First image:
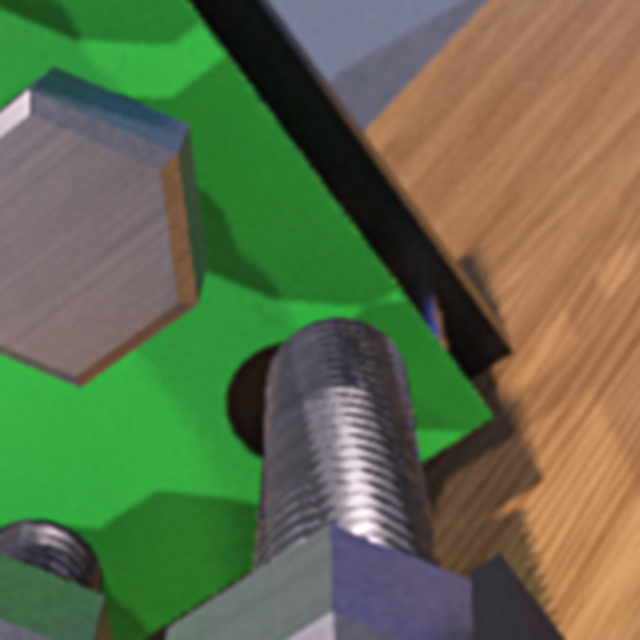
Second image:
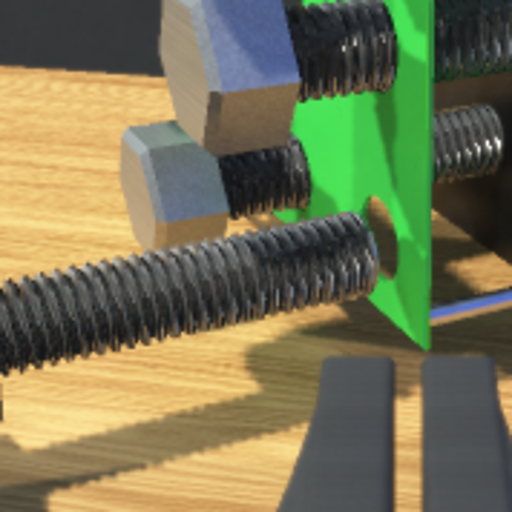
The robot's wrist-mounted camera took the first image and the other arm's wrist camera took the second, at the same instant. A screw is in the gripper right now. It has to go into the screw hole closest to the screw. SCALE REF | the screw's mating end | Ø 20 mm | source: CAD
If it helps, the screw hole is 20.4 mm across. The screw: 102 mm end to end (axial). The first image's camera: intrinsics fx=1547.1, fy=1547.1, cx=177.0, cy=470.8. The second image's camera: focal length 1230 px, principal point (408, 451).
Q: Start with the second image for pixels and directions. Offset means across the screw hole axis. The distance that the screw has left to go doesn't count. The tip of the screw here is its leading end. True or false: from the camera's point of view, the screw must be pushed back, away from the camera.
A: True
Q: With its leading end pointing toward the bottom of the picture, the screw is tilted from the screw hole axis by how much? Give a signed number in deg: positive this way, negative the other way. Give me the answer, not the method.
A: 0
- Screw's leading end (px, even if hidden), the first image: (337, 380)
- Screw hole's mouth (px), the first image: (293, 406)
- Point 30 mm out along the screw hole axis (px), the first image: (287, 490)
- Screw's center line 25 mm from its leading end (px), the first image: (340, 449)
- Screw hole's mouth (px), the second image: (379, 239)
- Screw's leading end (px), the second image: (361, 252)
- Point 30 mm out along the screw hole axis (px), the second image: (259, 263)
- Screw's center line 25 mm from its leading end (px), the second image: (257, 274)
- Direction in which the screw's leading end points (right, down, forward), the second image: [0.88, -0.26, 0.39]
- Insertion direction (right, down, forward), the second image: [0.89, -0.25, 0.38]
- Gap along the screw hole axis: 9 mm
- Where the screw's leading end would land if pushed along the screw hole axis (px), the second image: (397, 245)
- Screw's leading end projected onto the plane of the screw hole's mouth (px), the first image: (337, 358)
